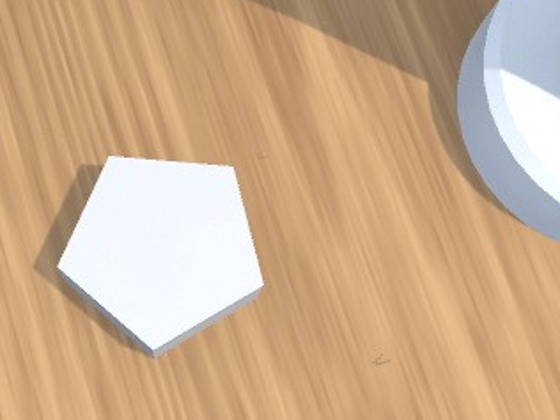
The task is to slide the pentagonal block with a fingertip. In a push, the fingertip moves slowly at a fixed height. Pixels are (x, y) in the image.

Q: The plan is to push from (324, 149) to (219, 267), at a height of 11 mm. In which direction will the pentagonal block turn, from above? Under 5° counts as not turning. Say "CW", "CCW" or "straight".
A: CW
